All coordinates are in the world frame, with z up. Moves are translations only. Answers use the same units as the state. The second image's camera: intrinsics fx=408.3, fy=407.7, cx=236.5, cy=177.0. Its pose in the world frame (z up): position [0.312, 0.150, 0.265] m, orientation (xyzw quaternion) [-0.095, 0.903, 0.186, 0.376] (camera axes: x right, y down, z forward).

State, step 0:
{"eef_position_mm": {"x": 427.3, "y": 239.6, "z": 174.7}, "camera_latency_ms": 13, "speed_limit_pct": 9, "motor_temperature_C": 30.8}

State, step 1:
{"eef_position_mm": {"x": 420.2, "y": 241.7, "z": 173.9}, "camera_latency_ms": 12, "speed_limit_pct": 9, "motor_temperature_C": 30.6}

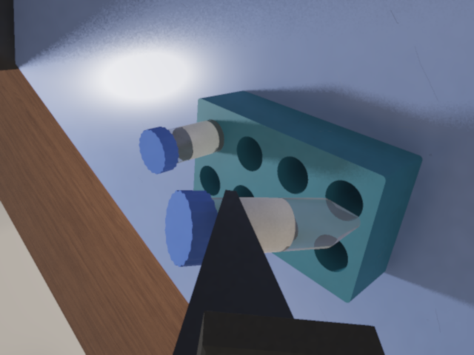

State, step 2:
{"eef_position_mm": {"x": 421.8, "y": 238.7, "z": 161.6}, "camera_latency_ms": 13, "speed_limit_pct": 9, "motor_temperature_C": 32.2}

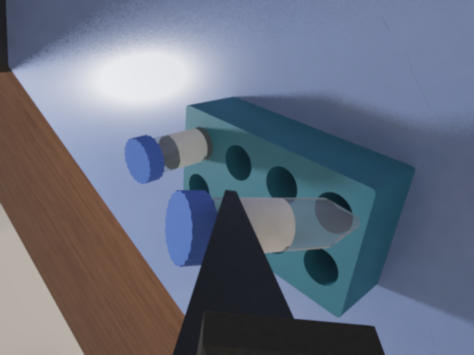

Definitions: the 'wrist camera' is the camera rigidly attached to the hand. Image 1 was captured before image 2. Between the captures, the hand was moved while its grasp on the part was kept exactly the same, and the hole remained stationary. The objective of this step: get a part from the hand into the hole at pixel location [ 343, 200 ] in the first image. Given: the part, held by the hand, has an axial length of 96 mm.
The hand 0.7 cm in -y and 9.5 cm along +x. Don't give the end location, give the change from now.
{"x": 95.0, "y": -7.0, "z": 0.0}
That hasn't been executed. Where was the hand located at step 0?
{"x": 427.3, "y": 239.6, "z": 174.7}
